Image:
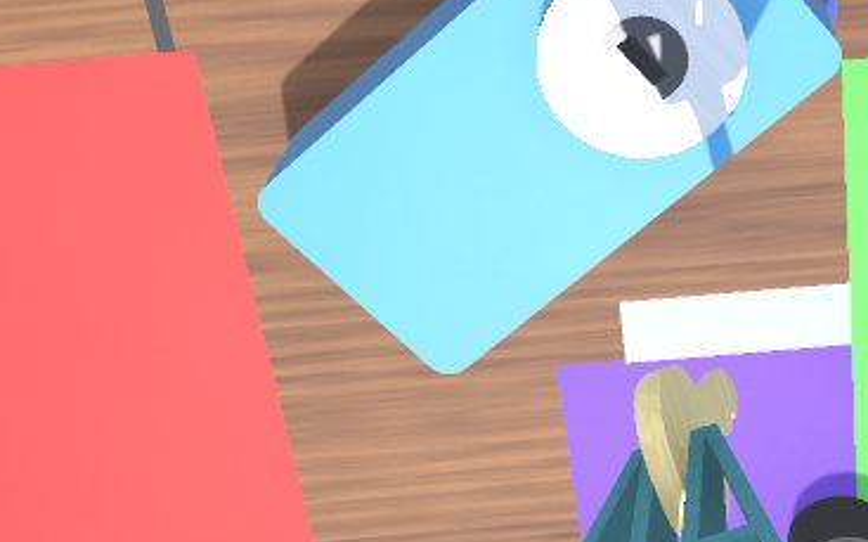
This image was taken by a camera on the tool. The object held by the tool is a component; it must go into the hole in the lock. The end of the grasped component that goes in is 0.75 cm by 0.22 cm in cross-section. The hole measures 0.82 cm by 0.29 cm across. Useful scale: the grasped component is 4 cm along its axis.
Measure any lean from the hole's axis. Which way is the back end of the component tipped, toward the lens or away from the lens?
Toward the lens

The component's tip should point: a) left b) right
a

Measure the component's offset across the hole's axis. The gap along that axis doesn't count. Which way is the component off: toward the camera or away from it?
Away from the camera, 38.9 mm.

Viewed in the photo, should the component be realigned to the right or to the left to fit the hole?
Left

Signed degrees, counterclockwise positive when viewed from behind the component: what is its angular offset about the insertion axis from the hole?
-19

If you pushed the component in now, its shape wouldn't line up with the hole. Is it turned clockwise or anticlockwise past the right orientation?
It's turned clockwise past it.

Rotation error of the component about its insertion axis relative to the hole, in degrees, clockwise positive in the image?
+19
